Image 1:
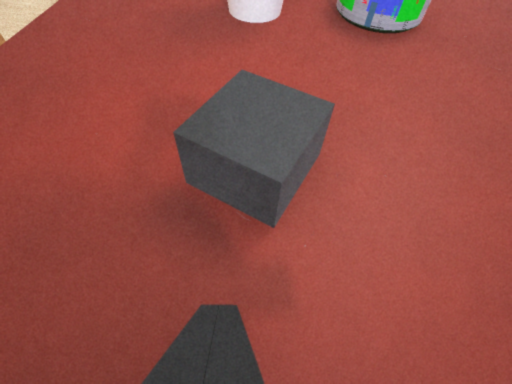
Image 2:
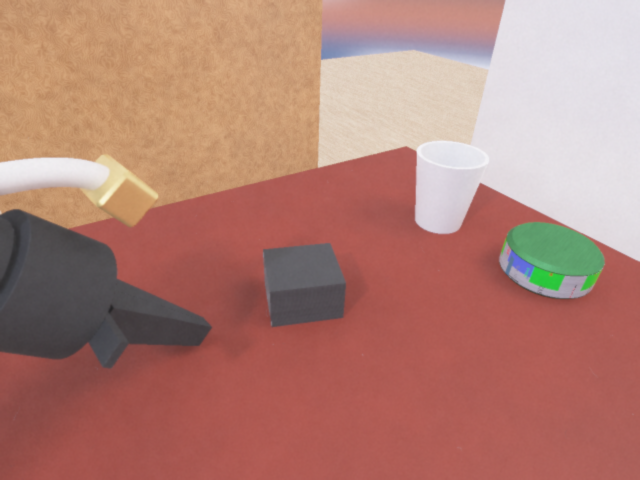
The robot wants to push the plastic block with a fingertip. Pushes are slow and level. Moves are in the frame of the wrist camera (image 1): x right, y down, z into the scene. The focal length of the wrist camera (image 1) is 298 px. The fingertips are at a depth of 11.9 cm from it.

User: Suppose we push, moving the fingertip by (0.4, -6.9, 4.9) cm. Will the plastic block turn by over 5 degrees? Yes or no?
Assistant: Yes

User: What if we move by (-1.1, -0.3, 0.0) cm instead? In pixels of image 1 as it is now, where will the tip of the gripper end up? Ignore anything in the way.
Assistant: (191, 316)
